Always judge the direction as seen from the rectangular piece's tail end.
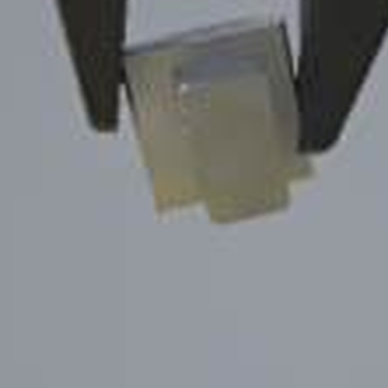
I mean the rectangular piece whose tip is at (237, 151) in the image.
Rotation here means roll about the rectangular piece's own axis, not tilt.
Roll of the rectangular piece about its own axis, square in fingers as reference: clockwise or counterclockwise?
Clockwise

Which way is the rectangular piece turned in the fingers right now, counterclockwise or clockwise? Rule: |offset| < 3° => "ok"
Clockwise
